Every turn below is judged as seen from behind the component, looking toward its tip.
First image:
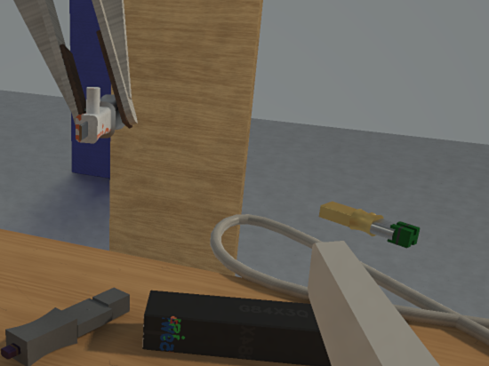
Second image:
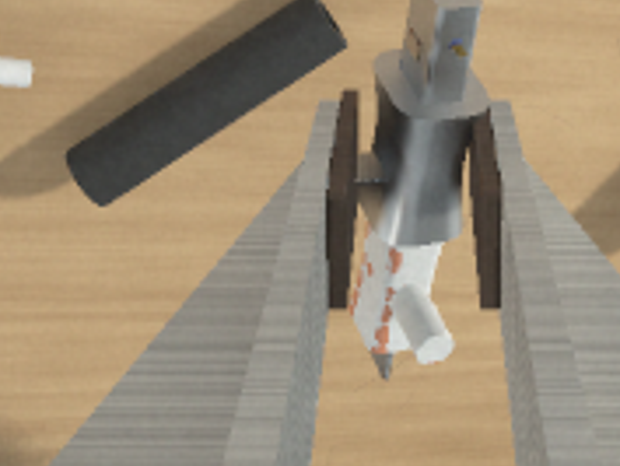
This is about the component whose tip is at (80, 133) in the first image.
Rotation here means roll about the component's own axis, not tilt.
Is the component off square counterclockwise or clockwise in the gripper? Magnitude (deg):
21 deg counterclockwise

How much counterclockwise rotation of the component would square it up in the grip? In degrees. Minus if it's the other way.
-21
